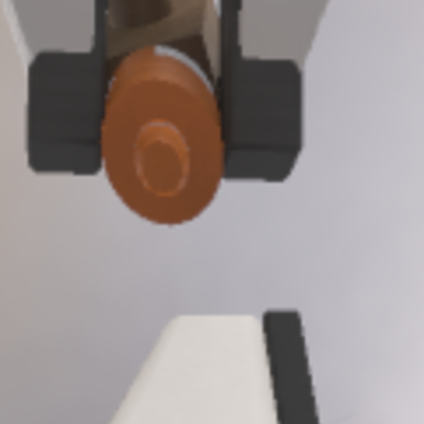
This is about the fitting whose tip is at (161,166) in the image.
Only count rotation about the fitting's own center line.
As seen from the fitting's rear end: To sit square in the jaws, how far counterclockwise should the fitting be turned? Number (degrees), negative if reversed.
18
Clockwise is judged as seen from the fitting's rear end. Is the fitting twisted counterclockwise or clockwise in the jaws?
Clockwise
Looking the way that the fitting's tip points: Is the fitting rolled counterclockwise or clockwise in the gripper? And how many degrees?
18° clockwise
